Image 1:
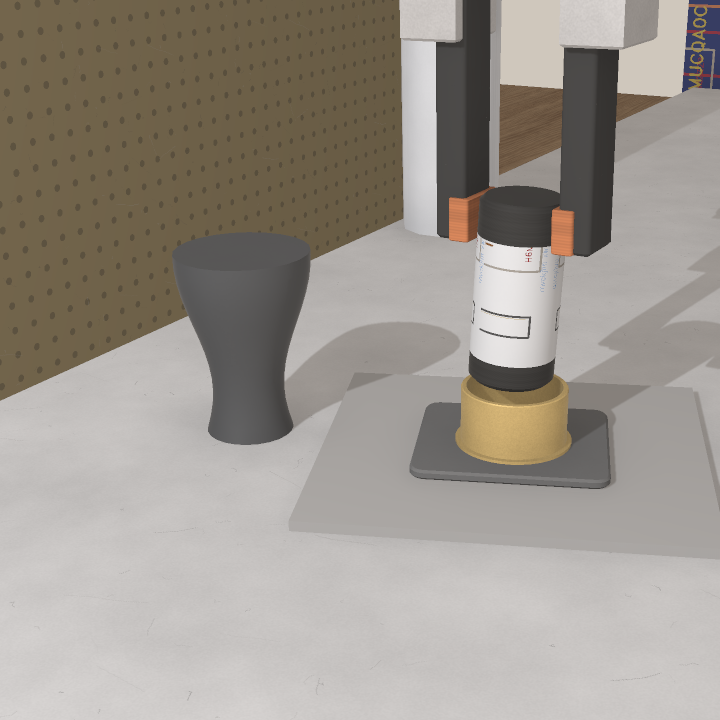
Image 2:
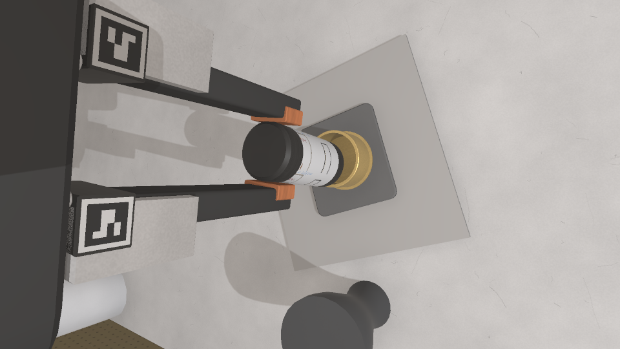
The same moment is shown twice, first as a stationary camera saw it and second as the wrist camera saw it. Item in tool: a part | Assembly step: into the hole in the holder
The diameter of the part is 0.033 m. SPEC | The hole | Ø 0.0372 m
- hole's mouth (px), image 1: (514, 385)
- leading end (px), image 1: (510, 376)
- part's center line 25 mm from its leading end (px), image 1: (515, 316)
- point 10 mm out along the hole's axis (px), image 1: (515, 361)
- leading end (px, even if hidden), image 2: (323, 164)
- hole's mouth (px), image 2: (331, 158)
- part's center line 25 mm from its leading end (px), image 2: (306, 160)
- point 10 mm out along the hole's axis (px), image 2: (325, 157)
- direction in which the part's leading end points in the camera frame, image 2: [0.49, 0.08, 0.87]
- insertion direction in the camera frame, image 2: [0.49, 0.02, 0.87]
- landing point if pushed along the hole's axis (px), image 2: (324, 164)
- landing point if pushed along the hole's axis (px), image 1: (510, 378)
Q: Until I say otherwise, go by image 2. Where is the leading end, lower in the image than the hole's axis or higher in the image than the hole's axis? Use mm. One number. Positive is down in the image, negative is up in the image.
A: 4.6
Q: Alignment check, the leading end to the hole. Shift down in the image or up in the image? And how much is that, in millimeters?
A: 4.6 mm up
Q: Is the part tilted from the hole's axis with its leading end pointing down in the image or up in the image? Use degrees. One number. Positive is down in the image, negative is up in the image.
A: 3
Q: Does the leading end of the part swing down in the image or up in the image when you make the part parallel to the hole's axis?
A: up
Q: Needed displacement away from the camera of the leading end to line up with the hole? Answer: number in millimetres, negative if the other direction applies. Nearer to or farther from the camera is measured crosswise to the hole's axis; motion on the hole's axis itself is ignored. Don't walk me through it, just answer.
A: -5.3
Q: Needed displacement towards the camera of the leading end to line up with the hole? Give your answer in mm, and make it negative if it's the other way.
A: 5.3
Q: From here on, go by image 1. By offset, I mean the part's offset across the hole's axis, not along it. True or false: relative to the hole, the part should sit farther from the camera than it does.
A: False
